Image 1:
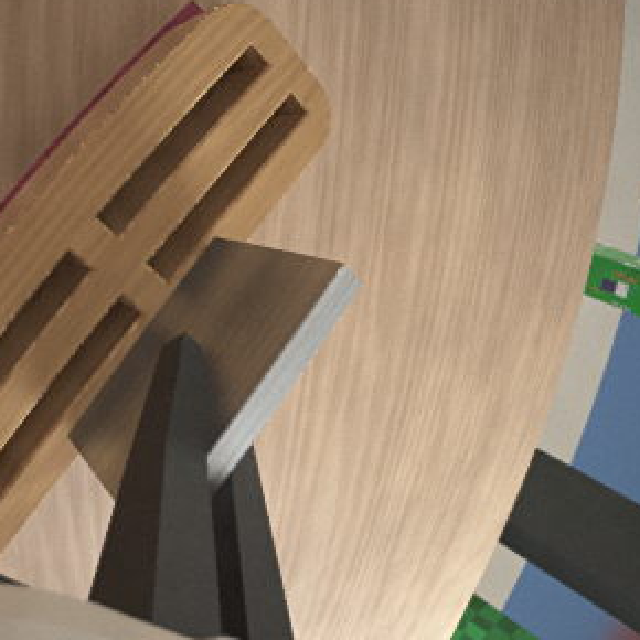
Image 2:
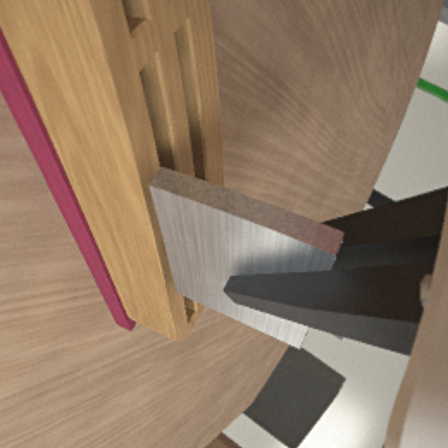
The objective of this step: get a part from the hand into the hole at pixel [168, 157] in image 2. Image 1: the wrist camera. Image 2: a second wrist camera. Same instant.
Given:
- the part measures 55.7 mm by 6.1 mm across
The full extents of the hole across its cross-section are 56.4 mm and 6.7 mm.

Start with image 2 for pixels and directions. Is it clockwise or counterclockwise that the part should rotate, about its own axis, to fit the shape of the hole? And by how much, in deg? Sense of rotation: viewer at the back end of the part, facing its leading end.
clockwise, 2°

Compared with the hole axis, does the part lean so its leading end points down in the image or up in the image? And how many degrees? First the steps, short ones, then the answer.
Leading end at (170, 239)
20 mm back along its center line: (235, 266)
If it were straight, that would be at (235, 266)
The difference has a component of 0.0 px down in the image
At about 3.76 px/mm, that's 0.0 / 3.76 = 0.0 mm
Its back end leans asin(0.0 / 20) = 0° that way
Answer: 0°

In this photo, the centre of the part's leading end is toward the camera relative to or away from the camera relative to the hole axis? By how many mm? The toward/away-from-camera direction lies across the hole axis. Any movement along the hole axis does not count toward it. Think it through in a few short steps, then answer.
Image 2: leading end at (170, 239), hole at (168, 157)
Image 1: leading end at (149, 342), hole at (53, 405)
Let g be the gap along the axis, d the offset away from image 2's camera, and s the offset downward in image 2
s ≈ 20.3 mm
In image 2 it looks 7.2 mm out along the axis: 0.91 g + 0.4 d - 0.04 s = 7.2
In image 1 it looks 1.3 mm out along the axis: 0.42 g - 0.7 d + 0.57 s = 1.3
Solving: g = 1.9 mm, d = 15.8 mm
Answer: away, 15.8 mm
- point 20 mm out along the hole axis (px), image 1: (80, 441)
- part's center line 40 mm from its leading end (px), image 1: (245, 401)
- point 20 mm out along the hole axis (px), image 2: (243, 181)
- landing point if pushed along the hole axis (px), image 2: (164, 237)
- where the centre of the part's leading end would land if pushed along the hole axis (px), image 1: (146, 340)
